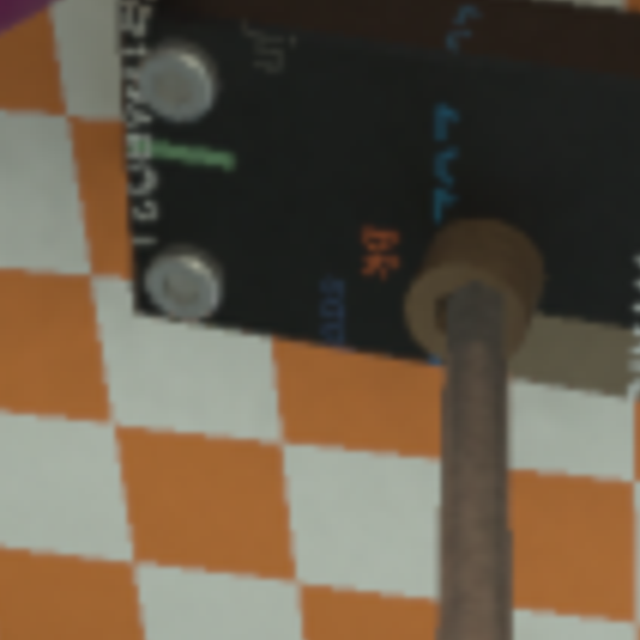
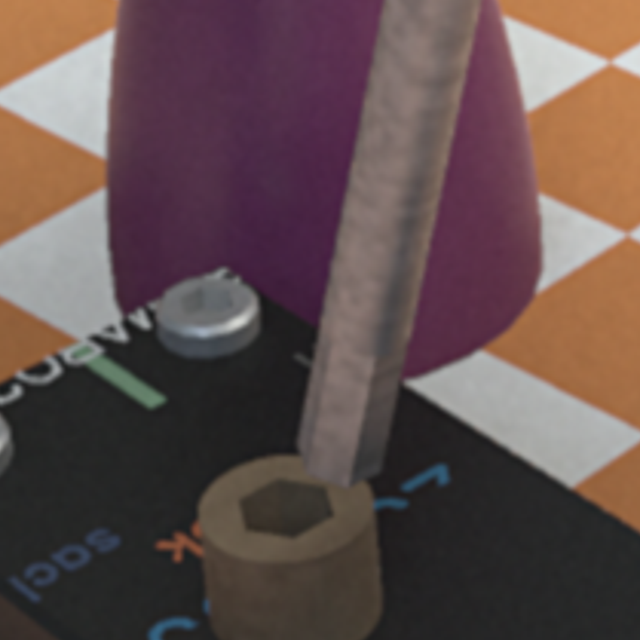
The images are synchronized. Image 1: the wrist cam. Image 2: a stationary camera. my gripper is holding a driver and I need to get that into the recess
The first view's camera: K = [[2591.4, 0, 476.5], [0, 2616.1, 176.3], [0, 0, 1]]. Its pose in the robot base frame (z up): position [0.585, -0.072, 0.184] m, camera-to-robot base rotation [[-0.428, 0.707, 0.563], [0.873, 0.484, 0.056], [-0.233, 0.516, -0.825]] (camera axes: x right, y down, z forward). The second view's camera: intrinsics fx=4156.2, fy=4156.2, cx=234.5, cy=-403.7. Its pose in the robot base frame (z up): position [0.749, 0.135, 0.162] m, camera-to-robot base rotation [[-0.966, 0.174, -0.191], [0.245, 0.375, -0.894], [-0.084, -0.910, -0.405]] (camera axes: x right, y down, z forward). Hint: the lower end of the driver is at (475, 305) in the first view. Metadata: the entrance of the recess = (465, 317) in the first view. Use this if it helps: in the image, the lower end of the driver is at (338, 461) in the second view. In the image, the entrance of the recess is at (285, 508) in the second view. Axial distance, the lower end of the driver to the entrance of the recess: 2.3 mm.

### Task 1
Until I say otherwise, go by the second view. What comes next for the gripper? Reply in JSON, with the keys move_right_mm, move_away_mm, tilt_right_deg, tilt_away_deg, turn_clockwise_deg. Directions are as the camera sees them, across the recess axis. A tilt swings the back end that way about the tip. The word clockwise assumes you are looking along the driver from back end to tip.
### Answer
{"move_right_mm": -3.2, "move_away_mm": -0.8, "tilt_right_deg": -13, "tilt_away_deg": 7, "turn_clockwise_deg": 2}
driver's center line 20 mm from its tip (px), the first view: (475, 443)
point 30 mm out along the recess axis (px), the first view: (364, 559)
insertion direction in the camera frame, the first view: [0.23, -0.52, 0.82]
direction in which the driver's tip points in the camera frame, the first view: [0.00, -0.45, 0.89]
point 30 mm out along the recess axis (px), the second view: (241, 49)
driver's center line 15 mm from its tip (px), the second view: (380, 257)
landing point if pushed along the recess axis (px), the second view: (341, 494)
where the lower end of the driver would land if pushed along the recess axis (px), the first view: (482, 288)
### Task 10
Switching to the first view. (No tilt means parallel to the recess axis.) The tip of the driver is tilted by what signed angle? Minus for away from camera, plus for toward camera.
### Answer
-9.7°
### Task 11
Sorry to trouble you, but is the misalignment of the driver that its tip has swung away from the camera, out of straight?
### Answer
Yes
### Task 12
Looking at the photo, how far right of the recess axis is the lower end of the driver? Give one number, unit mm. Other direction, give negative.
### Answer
0.3
